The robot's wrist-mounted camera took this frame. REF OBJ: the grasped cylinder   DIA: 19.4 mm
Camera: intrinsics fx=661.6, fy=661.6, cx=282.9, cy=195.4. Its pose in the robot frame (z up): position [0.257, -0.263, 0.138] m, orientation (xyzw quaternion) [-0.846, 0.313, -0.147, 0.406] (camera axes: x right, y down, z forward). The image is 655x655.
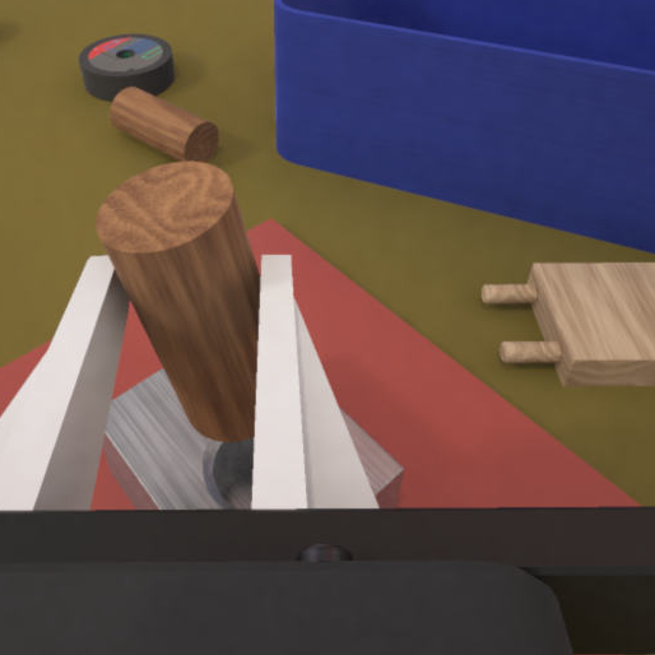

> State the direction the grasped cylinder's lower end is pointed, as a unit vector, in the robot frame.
[0.13, -0.13, -0.98]
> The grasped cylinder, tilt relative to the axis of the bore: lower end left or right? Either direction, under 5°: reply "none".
Right
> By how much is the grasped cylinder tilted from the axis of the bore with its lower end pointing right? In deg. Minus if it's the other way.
10
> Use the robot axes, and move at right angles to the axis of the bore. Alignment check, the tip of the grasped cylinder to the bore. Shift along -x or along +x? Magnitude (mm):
+x, 4 mm
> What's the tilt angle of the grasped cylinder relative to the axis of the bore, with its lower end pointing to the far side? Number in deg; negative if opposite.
-2
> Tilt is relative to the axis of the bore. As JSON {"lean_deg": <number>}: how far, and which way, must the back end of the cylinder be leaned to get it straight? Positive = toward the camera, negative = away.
{"lean_deg": 2}
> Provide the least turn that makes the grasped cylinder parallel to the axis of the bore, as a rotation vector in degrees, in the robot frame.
[7, 8, 0]
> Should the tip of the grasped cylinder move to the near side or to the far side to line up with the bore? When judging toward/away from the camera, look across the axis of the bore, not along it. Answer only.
Far side
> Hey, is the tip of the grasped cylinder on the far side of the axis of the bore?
No
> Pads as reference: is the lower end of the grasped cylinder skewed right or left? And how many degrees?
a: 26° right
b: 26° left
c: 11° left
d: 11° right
d
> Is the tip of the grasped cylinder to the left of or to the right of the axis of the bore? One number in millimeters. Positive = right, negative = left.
-4
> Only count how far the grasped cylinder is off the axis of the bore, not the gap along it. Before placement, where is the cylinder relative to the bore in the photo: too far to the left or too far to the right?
It's too far to the left.
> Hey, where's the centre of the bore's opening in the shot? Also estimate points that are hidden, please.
(261,461)
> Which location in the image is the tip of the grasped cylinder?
(238,392)
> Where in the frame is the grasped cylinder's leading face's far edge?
(236,349)
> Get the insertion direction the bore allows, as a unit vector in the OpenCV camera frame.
[0.01, 0.78, 0.63]
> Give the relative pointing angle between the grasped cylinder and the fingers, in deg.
90°
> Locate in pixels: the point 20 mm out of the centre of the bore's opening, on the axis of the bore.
(258,405)
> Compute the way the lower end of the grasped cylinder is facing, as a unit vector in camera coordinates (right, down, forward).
[0.19, 0.77, 0.61]
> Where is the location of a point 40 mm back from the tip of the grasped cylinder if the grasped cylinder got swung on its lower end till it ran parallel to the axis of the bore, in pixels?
(224,222)
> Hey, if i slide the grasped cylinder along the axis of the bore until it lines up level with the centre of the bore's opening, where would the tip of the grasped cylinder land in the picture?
(244,472)
